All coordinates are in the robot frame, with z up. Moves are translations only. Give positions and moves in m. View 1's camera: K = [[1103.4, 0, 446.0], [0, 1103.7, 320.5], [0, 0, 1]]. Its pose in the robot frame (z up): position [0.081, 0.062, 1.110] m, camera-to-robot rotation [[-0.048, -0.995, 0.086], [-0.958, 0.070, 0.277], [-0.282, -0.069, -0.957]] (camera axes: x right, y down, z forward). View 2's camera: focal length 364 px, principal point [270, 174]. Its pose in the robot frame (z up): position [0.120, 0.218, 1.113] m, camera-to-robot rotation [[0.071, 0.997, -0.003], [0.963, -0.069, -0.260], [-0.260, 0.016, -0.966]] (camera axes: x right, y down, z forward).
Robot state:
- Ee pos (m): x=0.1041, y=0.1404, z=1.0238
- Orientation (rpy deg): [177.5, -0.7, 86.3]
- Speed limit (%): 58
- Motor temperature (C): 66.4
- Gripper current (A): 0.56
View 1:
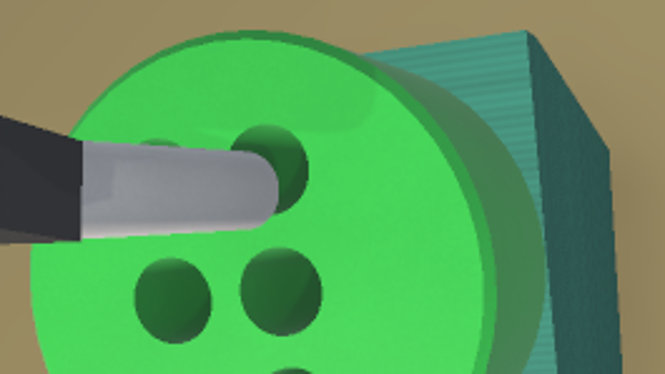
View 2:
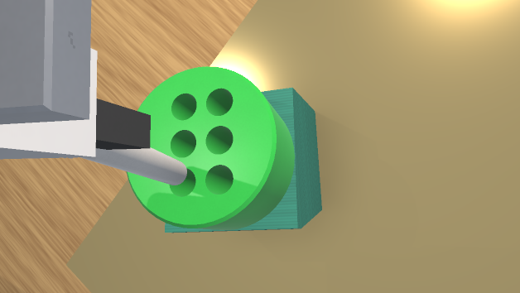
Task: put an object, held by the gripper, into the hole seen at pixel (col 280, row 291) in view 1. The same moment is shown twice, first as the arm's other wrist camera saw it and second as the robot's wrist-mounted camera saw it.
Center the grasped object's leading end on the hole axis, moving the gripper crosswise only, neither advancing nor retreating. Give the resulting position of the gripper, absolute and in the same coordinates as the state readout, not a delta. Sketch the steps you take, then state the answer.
Now at x=0.1041, y=0.1404, z=1.0238
Move by x=-0.0153, y=-0.0003, z=-0.0028
x: 0.1041 - 0.0153 = 0.0888
y: 0.1404 - 0.0003 = 0.1401
z: 1.0238 - 0.0028 = 1.0210
Final answer: x=0.0888, y=0.1401, z=1.0210
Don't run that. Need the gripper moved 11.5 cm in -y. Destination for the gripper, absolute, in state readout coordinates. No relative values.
x=0.1041, y=0.0254, z=1.0238
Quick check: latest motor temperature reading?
66.4 C
